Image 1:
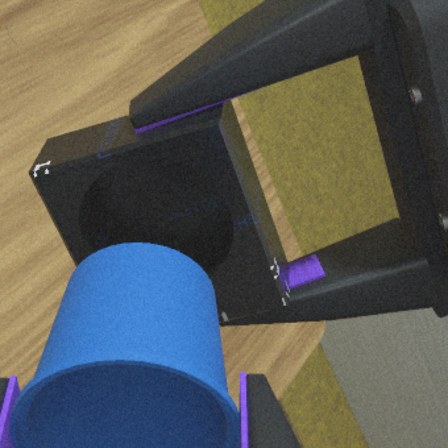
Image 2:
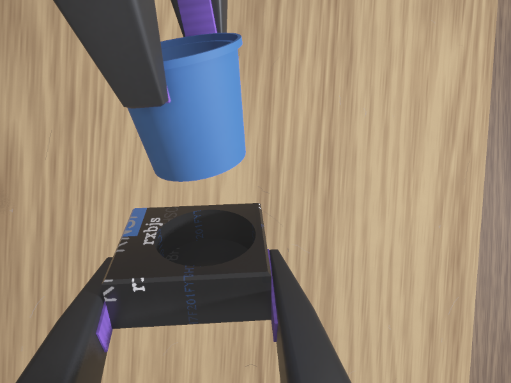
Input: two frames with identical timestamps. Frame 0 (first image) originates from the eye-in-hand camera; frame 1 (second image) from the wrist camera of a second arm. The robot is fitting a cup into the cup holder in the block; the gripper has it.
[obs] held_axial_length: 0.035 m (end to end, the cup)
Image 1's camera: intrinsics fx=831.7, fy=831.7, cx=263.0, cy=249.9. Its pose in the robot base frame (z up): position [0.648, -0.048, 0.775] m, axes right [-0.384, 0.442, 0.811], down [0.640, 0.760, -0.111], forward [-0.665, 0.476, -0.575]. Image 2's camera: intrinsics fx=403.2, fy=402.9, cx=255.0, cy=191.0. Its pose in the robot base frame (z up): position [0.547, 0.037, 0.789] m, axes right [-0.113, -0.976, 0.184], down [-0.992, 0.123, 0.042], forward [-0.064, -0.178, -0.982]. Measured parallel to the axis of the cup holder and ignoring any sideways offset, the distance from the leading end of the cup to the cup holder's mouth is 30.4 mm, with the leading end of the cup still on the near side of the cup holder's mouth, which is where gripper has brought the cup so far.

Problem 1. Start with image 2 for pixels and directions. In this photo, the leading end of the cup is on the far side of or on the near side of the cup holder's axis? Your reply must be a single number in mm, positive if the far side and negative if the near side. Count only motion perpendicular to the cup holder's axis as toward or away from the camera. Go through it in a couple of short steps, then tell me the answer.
Image 2: leading end at [200, 159], cup holder at [205, 234]
Image 1: leading end at [141, 300], cup holder at [156, 228]
Let g be the gap along the axis, d the offset away from image 2's camera, and s the offset to the right in image 2
s ≈ 0.4 mm
In image 2 it looks 24.7 mm out along the axis: 0.83 g + 0.55 d = 24.7
In image 1 it looks 0.6 mm across the axis (right is positive): -0.78 d - 0.62 s = 0.6
Solving: g = 30.5 mm, d = -1.1 mm
Answer: -1.1

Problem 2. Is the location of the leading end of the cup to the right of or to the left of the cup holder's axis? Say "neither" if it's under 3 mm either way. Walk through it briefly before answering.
Leading end at [200, 159], cup holder at [205, 234]
Gap along the axis ≈ 30.4 mm
Pushed straight in, it lands at [206, 236]
Its miss has a component of 1.0 px right
Scale that way ≈ 2.78 px/mm
Offset = 1.0 / 2.78 = 0.4 mm
Answer: neither

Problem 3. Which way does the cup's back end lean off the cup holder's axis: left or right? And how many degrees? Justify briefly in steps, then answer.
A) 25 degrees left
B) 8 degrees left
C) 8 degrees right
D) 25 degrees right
Leading end at [200, 159]
30 mm back along its center line: [177, 66]
If it were straight, that would be at [192, 64]
The difference has a component of 14.4 px left
At about 3.46 px/mm, that's 14.4 / 3.46 = 4.2 mm
Its back end leans asin(4.2 / 30) = 8° that way, so its leading end points right
Answer: B
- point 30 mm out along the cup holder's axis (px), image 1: [137, 302]
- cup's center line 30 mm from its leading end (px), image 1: [129, 415]
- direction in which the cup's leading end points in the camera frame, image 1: [-0.04, -0.63, 0.78]
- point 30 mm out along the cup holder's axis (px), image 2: [199, 159]
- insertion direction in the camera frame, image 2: [0.02, 0.89, 0.46]
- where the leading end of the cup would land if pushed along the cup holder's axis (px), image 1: [159, 225]
